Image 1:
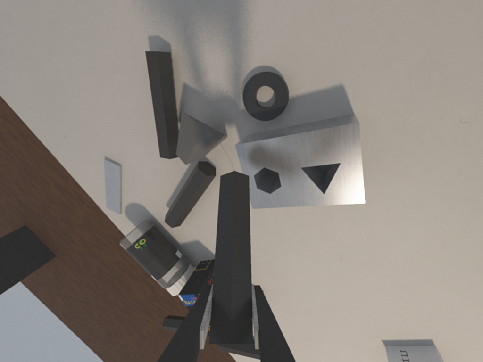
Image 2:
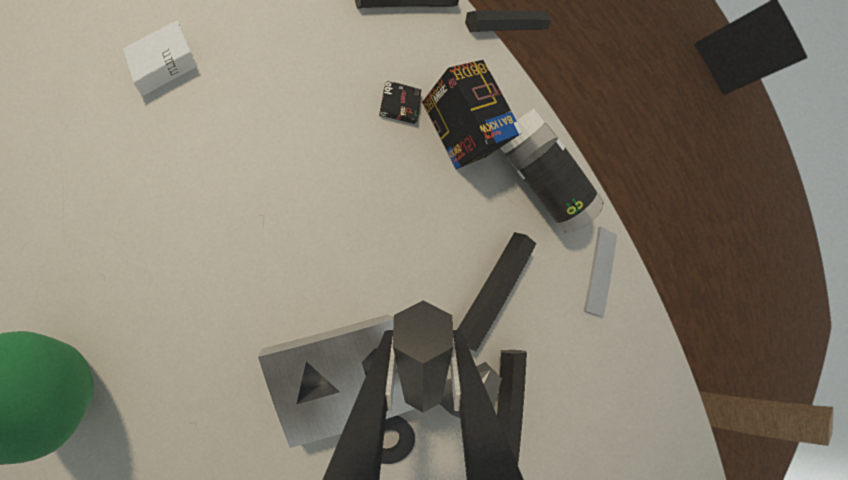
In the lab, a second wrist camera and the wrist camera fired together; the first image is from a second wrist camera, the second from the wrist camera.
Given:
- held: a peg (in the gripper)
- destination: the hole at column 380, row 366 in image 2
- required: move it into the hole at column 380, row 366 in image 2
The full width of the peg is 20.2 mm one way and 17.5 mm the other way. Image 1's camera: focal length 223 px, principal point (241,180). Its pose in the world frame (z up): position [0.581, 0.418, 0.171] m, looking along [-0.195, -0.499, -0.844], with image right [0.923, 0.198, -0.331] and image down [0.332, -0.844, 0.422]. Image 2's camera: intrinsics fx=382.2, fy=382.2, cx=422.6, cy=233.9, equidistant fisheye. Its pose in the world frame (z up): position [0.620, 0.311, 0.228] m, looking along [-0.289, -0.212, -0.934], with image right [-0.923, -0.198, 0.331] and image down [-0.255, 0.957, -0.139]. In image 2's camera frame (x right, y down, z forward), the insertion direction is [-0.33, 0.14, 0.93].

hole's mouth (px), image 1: (267,181)
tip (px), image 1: (234,180)
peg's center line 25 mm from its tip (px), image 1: (234,216)
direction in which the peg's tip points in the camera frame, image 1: [0.00, -0.82, 0.58]
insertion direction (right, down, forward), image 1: [0.33, -0.42, 0.84]
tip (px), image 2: (423,393)
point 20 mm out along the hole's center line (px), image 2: (389,374)
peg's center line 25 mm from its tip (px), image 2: (423,380)
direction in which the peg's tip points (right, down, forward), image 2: [0.00, 0.60, 0.80]
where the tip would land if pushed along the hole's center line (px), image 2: (408,381)
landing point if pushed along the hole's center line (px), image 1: (247,166)
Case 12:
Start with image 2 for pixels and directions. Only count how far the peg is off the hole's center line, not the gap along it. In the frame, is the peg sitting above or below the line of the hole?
Below
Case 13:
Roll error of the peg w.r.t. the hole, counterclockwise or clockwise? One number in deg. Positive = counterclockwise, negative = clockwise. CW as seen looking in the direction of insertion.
-20
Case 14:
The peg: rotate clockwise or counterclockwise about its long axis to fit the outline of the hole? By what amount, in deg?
20° counterclockwise
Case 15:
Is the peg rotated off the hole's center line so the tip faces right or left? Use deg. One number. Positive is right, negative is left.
17
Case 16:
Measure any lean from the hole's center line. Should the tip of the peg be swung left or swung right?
It should be swung left.
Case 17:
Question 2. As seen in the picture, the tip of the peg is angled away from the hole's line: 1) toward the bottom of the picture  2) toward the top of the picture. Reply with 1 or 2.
1
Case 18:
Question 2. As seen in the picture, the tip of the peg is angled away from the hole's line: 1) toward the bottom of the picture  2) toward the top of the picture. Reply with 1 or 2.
1
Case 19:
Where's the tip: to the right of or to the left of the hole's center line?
right
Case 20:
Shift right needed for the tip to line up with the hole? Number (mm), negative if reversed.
-15.3
